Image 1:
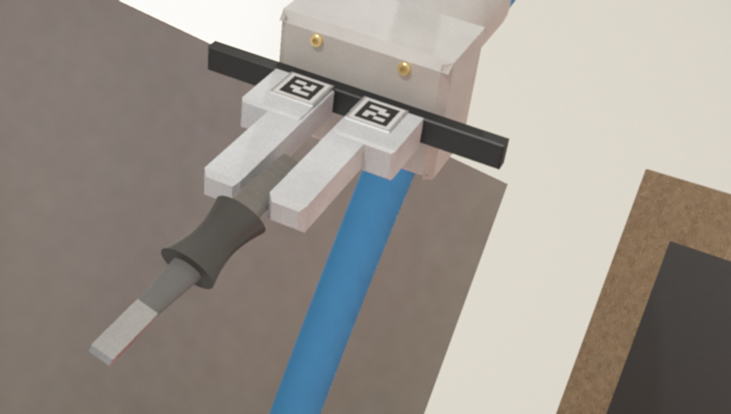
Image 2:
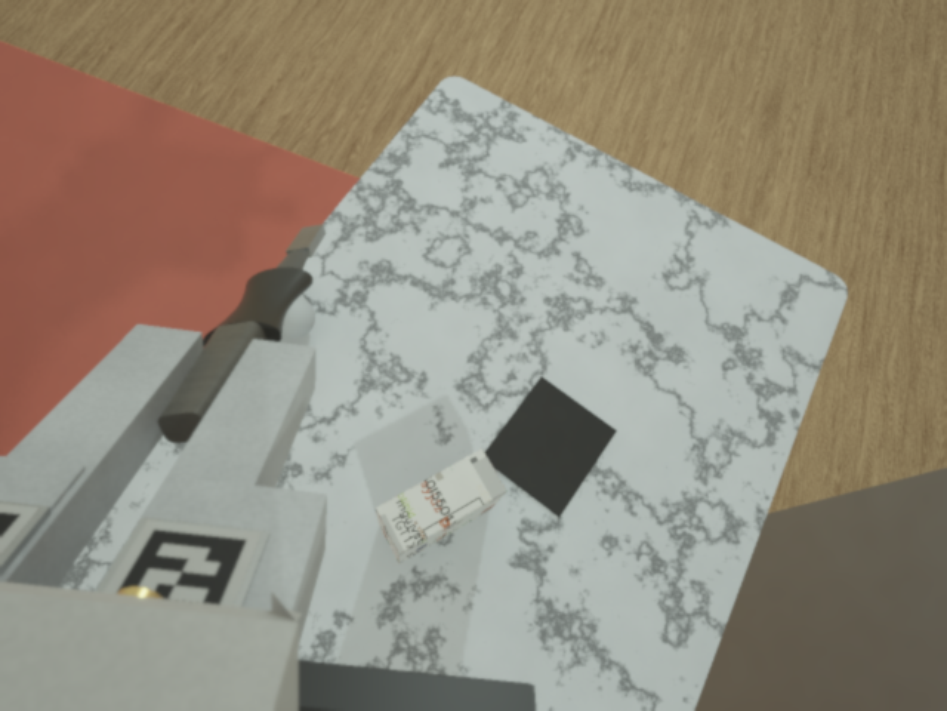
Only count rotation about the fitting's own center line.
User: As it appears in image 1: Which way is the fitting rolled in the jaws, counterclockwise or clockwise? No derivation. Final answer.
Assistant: clockwise
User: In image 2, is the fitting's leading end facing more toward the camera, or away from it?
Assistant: away
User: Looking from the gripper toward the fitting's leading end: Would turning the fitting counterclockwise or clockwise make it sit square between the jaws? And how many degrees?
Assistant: clockwise, 18°
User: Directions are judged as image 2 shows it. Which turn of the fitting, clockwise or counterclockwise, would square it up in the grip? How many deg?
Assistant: clockwise, 18°
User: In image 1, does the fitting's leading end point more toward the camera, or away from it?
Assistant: toward
